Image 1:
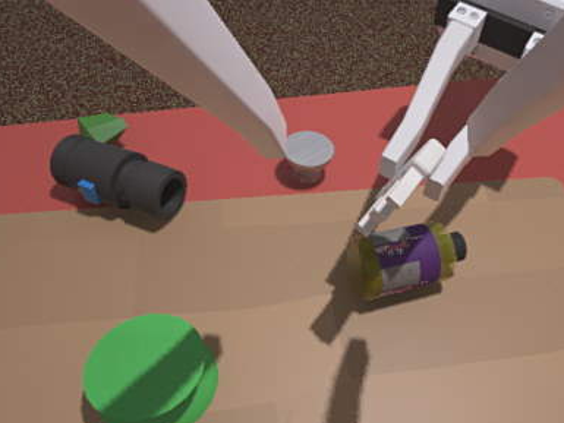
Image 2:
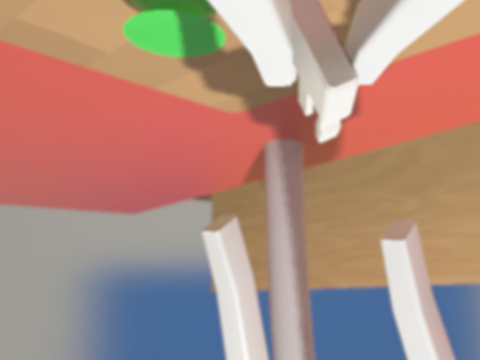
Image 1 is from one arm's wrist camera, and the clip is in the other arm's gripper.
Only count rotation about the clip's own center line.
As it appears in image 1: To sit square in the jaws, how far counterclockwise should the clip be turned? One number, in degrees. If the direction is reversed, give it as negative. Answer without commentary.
23.1
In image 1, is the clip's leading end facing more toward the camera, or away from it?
Toward
